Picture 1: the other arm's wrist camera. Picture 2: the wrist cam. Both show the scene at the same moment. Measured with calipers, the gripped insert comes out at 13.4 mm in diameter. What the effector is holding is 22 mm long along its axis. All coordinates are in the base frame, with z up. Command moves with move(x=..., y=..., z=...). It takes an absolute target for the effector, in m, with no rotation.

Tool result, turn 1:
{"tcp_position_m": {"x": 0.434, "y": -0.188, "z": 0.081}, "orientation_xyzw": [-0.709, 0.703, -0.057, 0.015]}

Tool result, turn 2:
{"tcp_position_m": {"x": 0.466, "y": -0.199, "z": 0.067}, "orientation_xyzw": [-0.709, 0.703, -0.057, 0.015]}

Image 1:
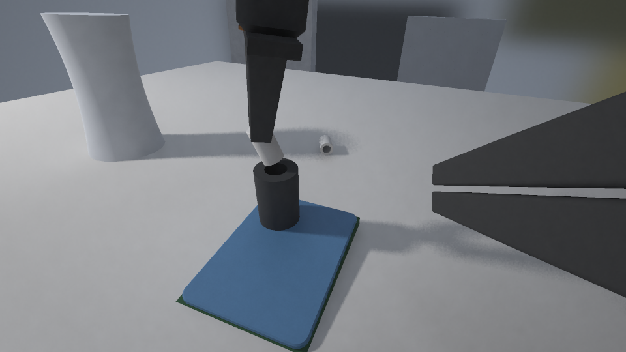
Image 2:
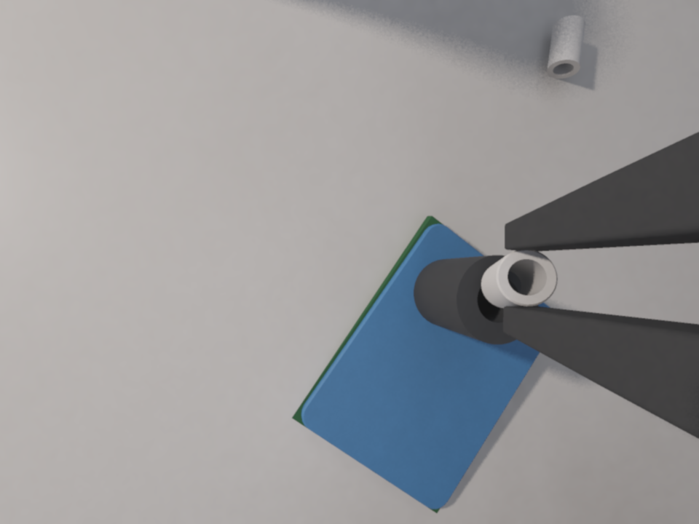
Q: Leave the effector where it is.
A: move(x=0.466, y=-0.199, z=0.067)
